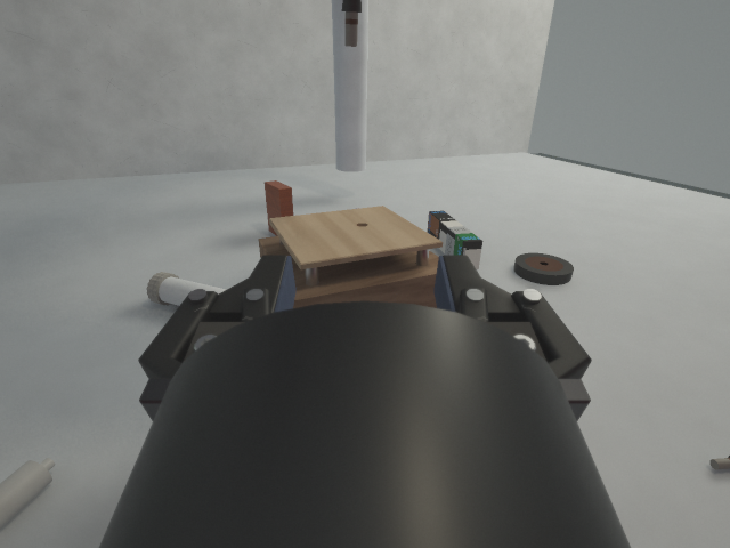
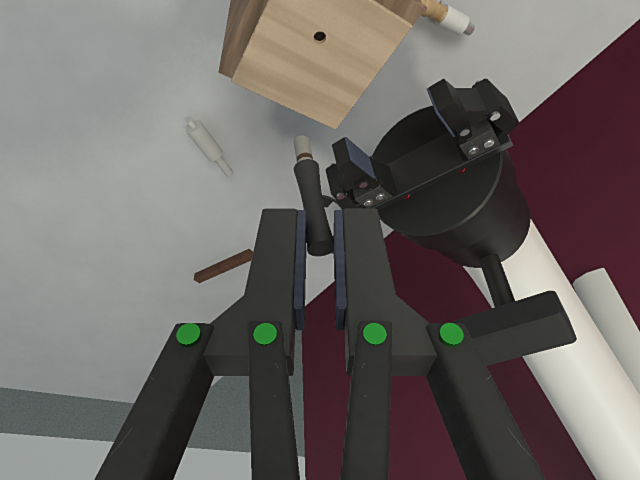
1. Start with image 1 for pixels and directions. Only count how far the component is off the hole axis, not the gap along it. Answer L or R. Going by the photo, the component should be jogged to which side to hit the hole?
R
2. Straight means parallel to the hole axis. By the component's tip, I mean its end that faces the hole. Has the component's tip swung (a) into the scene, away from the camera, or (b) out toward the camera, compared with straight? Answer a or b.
a
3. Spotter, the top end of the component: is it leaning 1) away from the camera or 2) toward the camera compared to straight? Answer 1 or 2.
2
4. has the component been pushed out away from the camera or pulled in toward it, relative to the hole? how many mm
pushed out away from the camera, 8.7 mm
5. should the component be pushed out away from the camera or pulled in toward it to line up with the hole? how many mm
pulled in toward the camera, 8.7 mm
